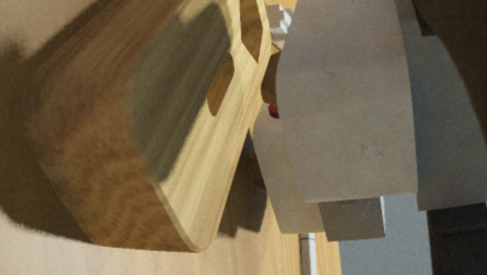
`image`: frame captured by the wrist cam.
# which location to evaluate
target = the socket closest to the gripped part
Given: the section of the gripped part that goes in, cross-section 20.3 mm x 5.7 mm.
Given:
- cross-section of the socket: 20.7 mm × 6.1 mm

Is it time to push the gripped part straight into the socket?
Yes. It's lined up and straight, so guide it straight in.

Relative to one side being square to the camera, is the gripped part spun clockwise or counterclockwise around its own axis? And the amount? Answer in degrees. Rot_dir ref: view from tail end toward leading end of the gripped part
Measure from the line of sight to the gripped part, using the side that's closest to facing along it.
counterclockwise, 30°
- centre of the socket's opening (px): (221, 82)
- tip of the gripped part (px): (268, 77)
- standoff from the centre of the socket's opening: 10.5 mm
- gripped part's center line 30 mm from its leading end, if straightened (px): (410, 61)
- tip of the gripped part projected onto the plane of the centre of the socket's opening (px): (221, 82)
